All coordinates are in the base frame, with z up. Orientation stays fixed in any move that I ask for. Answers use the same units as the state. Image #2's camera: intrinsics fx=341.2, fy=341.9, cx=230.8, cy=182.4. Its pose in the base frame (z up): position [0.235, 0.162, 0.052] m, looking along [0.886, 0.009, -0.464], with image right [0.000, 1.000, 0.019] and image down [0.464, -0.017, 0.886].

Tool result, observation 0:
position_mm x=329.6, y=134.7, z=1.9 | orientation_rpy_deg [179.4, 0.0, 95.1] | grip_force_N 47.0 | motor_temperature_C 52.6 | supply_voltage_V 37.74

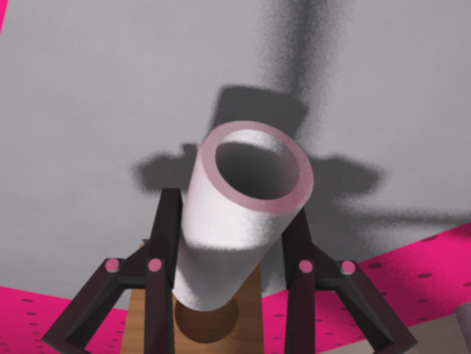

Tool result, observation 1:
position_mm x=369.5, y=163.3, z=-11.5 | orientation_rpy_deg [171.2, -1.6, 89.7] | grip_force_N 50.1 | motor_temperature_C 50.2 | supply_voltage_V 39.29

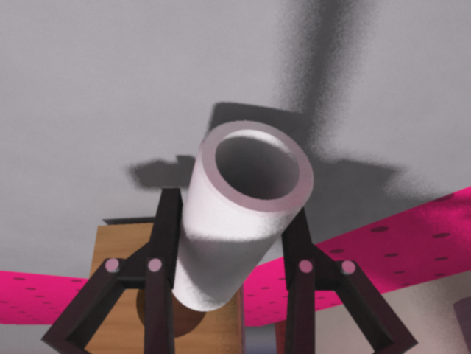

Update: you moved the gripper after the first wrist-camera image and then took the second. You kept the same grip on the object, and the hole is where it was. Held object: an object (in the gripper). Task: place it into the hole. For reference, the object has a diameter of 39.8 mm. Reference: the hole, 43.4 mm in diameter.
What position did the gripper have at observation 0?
x=329.6, y=134.7, z=1.9
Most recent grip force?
50.1 N
